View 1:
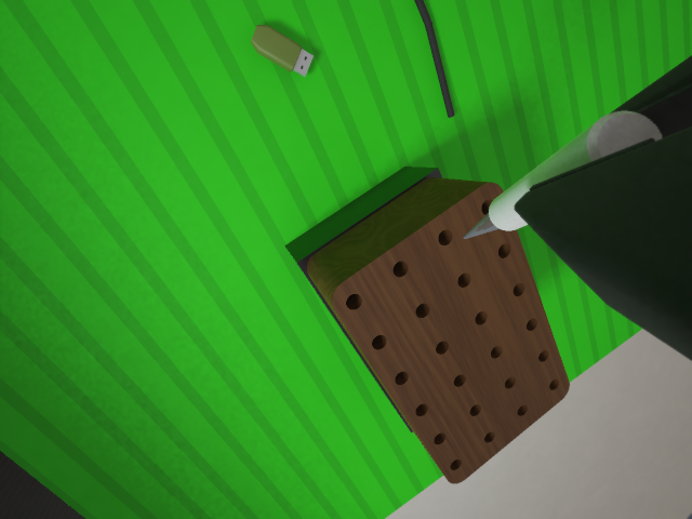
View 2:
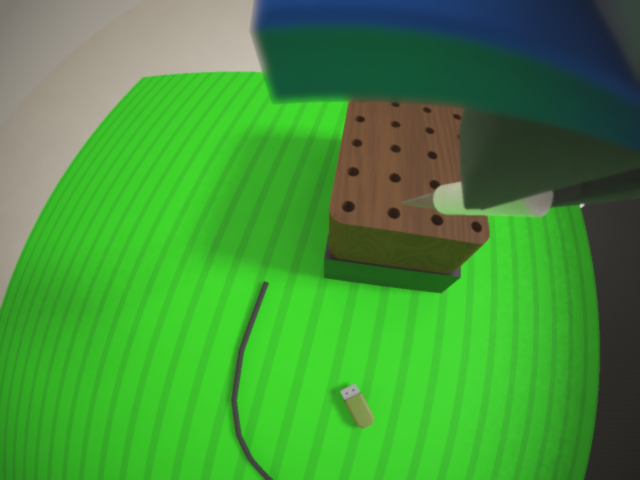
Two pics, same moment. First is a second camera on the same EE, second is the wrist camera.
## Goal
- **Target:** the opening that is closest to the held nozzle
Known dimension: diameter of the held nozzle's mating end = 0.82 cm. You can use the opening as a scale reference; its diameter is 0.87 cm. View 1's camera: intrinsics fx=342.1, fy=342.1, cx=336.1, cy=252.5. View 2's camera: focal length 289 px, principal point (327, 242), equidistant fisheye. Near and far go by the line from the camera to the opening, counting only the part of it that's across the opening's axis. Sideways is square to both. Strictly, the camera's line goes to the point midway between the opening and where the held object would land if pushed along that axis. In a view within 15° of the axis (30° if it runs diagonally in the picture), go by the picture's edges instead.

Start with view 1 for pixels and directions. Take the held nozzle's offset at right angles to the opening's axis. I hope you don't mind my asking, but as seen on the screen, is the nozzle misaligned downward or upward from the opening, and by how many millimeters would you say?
Upward, 3.2 mm
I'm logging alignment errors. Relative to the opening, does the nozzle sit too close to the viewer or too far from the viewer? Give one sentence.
It sits too close to the viewer.
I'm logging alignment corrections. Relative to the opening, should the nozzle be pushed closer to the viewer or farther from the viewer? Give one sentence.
It should be pushed farther from the viewer.
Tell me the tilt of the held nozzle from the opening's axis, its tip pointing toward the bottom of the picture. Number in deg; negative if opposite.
12
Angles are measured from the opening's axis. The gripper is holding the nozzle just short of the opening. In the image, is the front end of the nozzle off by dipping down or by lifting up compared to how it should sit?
down
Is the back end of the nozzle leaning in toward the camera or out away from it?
toward
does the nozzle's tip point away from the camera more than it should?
yes
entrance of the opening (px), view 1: (445, 237)
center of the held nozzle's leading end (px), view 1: (465, 237)
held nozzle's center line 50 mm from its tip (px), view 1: (505, 214)
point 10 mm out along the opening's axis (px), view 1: (457, 241)
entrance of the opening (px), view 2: (393, 213)
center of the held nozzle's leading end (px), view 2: (402, 203)
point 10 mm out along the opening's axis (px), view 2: (397, 204)
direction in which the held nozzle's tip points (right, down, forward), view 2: [-0.08, -0.10, 0.99]
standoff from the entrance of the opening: 20.3 mm
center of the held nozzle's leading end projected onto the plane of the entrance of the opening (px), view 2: (395, 221)
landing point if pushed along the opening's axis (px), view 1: (439, 229)
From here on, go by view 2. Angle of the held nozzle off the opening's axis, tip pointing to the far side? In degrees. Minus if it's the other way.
28
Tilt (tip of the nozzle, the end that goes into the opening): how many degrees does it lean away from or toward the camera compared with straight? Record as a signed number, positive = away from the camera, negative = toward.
28°
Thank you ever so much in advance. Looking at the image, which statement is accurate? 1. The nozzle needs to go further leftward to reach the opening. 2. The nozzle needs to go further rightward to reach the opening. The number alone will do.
1
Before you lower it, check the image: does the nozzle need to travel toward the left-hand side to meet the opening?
Yes
